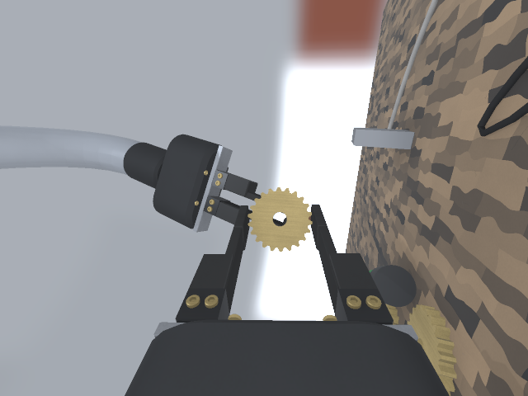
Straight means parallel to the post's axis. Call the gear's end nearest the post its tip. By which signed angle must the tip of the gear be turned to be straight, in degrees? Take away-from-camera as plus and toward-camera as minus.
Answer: -18°
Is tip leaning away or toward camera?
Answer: away
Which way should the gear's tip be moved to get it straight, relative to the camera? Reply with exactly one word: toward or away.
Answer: toward
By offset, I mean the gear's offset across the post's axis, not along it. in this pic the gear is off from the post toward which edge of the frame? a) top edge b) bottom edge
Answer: a
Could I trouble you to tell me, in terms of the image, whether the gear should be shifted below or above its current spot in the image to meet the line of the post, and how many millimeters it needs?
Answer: Below, 4 mm
